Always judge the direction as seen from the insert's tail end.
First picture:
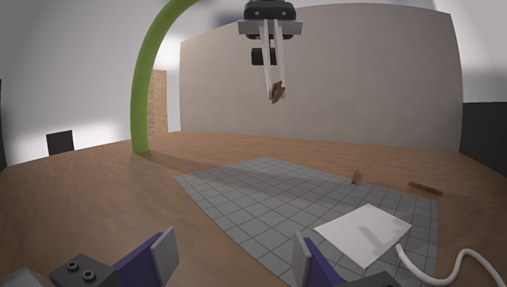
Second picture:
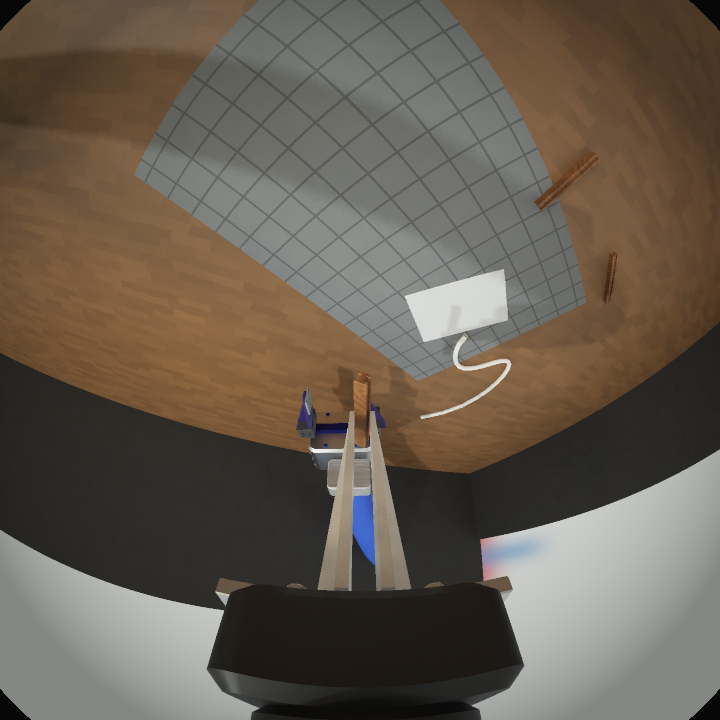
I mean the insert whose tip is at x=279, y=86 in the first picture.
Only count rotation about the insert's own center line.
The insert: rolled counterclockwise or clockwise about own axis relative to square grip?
Clockwise
